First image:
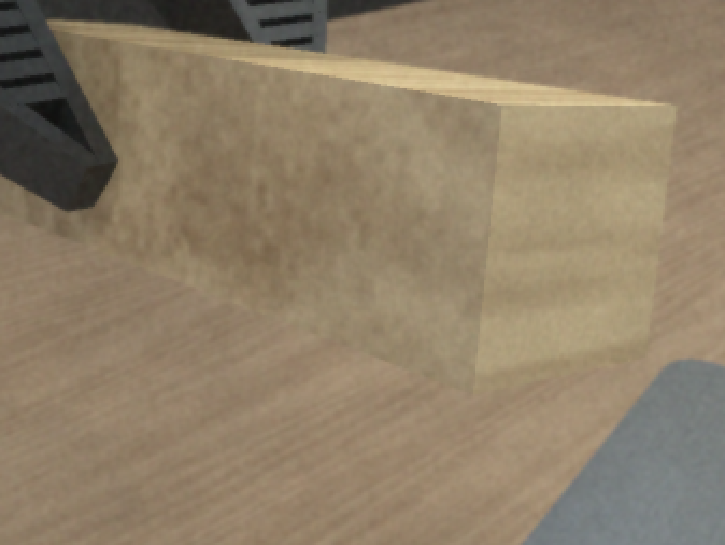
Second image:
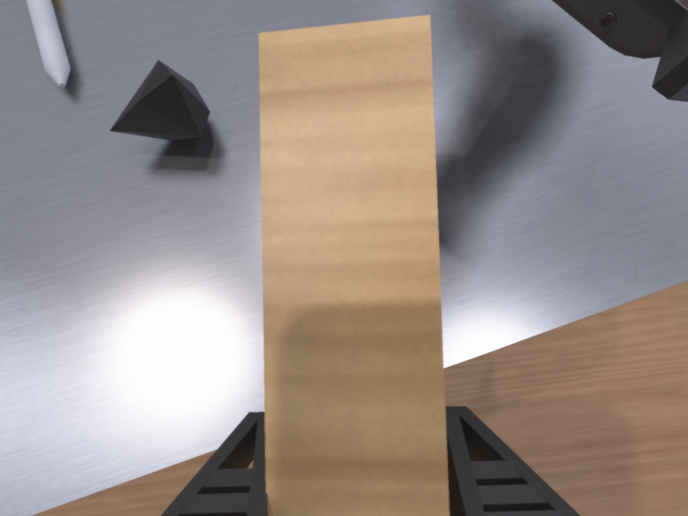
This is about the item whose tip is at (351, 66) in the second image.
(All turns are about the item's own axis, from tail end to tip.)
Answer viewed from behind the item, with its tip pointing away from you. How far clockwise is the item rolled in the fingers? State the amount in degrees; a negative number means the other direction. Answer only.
-9
